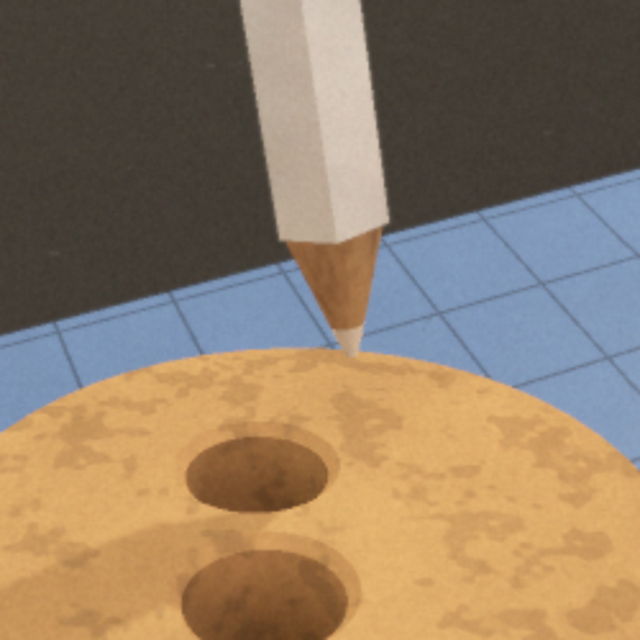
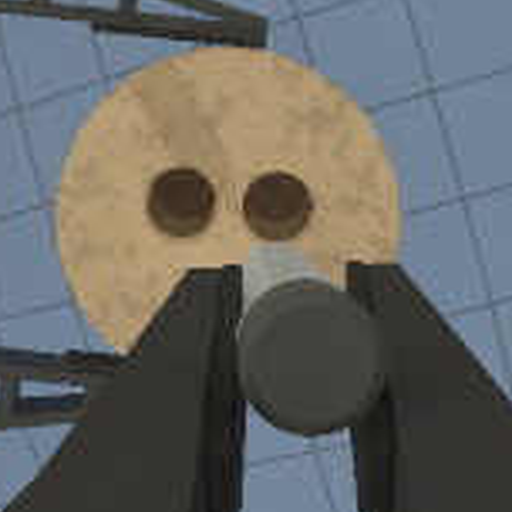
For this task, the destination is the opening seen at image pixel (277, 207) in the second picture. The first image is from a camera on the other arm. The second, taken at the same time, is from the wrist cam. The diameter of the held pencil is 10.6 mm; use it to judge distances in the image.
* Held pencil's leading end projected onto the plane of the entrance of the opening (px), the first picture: (349, 468)

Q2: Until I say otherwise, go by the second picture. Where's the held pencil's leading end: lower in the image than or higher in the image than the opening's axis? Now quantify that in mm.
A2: Lower, 8.4 mm

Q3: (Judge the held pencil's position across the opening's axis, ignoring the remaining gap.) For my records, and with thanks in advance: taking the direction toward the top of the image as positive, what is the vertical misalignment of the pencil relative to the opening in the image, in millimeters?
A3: -8.4 mm
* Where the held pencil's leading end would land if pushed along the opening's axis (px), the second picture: (268, 252)

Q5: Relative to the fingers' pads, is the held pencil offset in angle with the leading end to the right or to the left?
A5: Left
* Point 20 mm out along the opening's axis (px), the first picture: (254, 264)
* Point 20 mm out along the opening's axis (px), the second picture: (280, 226)
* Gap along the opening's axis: 11.7 mm
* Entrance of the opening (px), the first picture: (256, 464)

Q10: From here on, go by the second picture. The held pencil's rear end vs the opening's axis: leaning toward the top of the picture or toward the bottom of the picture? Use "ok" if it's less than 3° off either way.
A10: Up
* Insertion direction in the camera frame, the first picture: [0.00, 0.94, 0.35]
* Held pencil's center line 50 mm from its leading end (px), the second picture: (280, 290)
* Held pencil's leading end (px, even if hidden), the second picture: (270, 265)
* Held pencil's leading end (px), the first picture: (351, 354)
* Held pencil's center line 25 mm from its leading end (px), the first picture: (311, 84)
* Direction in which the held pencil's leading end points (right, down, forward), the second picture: [-0.03, 0.06, 1.00]

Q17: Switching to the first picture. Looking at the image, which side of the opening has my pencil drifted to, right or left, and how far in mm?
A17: Right, 8.5 mm
